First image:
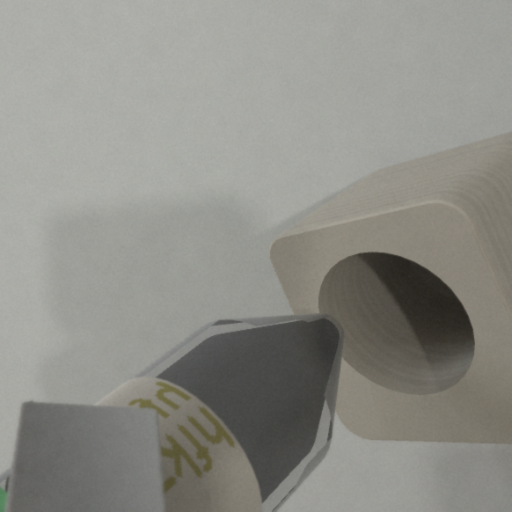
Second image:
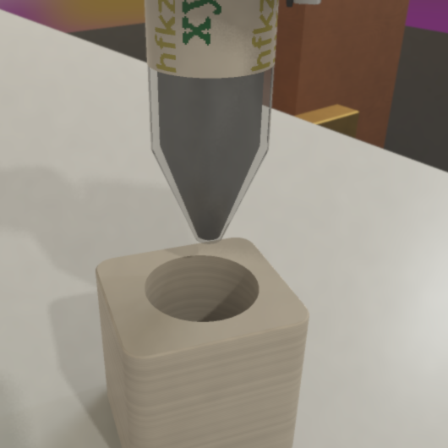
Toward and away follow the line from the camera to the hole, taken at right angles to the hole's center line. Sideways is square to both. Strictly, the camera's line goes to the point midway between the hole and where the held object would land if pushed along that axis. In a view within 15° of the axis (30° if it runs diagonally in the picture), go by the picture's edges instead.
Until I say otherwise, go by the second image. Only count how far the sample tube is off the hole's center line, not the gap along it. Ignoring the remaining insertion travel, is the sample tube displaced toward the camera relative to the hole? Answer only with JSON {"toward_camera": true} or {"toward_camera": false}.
{"toward_camera": false}

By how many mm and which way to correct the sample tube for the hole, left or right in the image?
2 mm left
